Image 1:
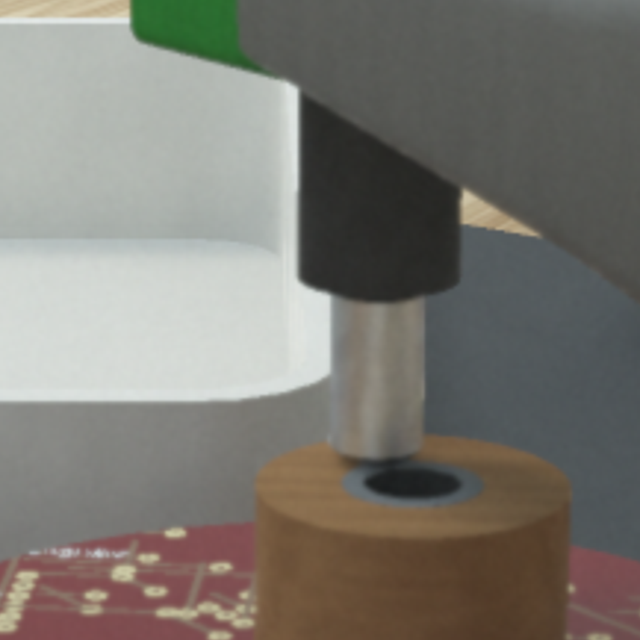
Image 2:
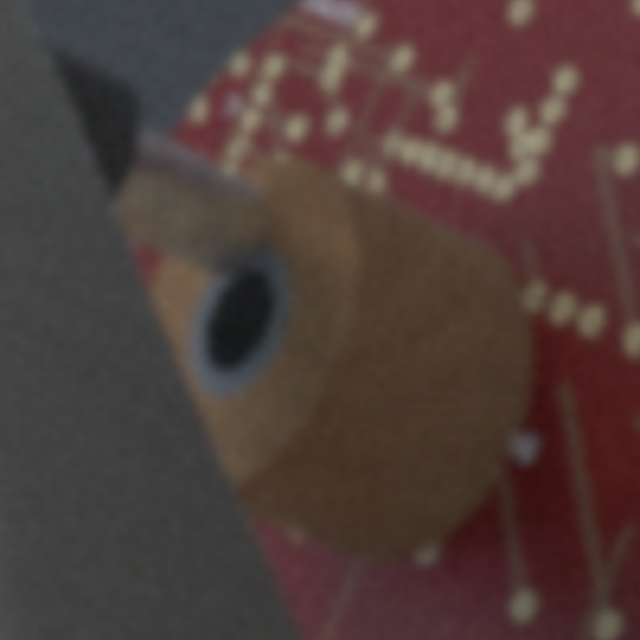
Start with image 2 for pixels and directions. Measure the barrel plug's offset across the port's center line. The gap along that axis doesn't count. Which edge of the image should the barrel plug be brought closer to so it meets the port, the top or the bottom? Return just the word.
bottom
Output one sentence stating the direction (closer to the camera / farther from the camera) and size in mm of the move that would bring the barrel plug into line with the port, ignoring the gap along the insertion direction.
Move it 2 mm closer to the camera.
